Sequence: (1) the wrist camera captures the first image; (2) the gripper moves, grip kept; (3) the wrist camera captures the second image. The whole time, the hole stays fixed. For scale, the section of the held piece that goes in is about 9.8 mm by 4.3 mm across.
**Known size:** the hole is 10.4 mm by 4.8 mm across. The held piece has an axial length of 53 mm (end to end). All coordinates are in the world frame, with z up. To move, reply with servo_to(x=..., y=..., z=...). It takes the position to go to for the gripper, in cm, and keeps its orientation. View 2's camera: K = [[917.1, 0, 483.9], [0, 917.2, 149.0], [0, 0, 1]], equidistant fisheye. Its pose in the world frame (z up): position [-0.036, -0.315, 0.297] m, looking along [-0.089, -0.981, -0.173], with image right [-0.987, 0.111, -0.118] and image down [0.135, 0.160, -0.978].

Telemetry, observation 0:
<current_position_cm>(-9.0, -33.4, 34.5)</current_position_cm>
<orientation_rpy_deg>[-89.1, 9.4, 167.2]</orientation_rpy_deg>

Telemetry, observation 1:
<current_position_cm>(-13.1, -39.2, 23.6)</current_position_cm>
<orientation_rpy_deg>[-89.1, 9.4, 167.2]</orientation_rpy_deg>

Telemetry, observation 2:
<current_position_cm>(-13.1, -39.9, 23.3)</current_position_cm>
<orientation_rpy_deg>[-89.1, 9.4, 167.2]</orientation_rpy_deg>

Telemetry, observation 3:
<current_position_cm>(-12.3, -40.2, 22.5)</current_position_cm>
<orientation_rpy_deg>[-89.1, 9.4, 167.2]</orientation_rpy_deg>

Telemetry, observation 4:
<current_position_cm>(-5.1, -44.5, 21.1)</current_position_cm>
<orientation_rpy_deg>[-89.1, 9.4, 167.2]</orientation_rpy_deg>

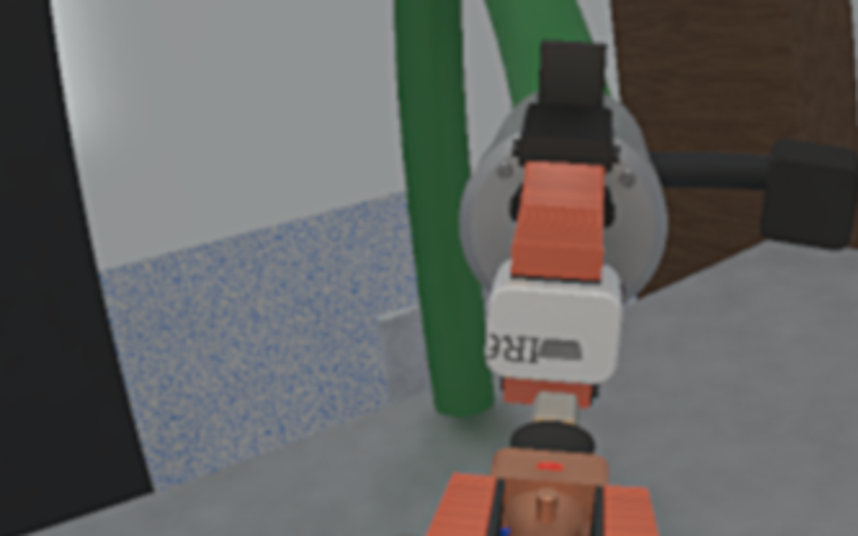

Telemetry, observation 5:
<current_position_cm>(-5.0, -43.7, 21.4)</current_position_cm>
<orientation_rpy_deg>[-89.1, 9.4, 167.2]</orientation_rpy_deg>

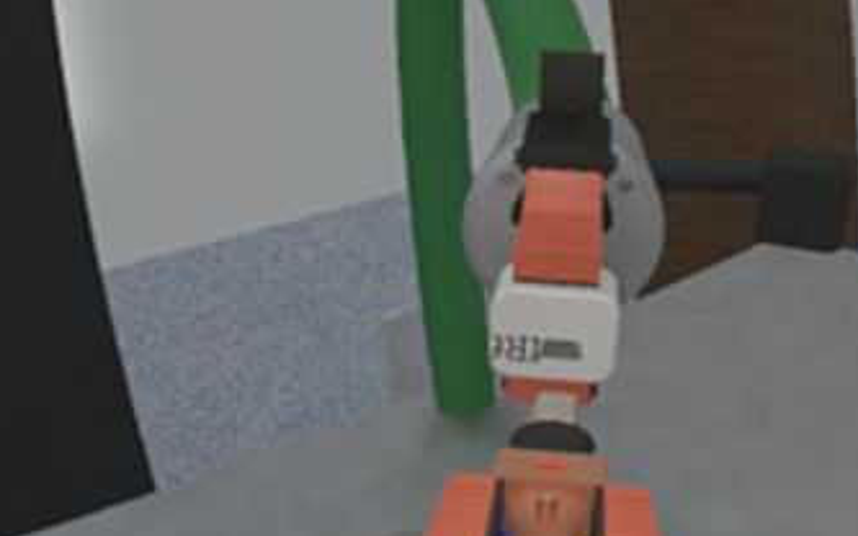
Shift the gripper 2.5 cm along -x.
servo_to(x=-7.5, y=-43.7, z=21.4)
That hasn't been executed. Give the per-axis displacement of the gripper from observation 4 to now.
(0.1, 0.8, 0.3)
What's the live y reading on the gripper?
-43.7
